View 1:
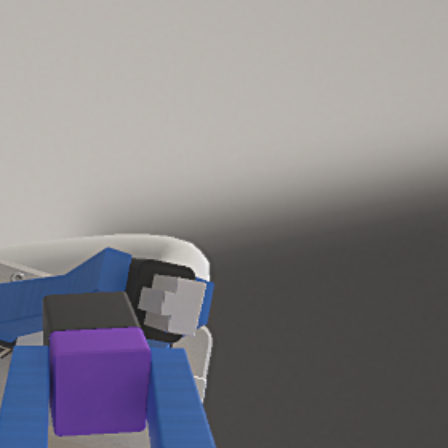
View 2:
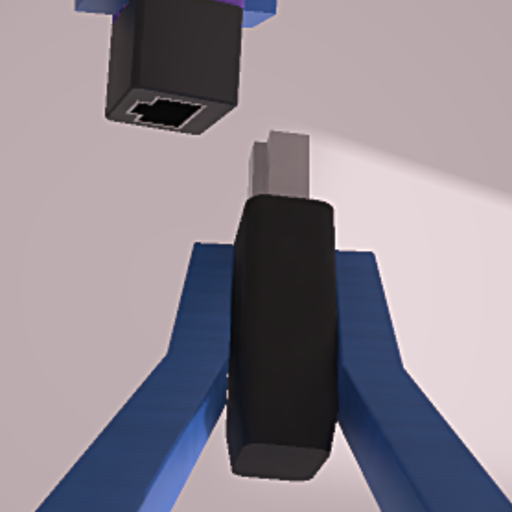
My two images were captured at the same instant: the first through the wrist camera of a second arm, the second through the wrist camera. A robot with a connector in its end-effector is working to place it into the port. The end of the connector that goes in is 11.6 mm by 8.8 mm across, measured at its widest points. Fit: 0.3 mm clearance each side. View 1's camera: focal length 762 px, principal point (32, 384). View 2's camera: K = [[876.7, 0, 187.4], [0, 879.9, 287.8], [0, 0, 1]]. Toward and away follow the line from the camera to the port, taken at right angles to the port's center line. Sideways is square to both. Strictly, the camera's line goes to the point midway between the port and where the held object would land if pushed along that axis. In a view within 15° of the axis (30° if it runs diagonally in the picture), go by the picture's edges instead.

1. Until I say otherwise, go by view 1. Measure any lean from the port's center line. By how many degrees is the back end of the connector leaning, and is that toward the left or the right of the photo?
14°, toward the left.
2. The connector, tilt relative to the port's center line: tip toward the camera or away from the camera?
Toward
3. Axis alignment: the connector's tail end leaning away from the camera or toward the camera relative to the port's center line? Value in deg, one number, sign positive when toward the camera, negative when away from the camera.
-16
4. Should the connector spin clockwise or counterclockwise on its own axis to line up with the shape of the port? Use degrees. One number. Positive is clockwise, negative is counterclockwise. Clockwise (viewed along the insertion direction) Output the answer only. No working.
+15
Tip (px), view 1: (186, 307)
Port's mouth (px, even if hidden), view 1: (84, 331)
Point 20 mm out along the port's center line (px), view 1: (73, 292)
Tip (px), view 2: (282, 152)
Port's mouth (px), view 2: (168, 113)
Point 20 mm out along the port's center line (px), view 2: (160, 235)
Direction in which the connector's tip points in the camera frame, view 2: [0.06, -0.87, 0.48]
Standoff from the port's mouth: 2 mm
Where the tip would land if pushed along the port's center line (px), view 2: (283, 140)
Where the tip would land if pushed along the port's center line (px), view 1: (189, 312)
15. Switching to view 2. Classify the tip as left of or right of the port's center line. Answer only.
Right
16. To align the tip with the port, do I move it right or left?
Left
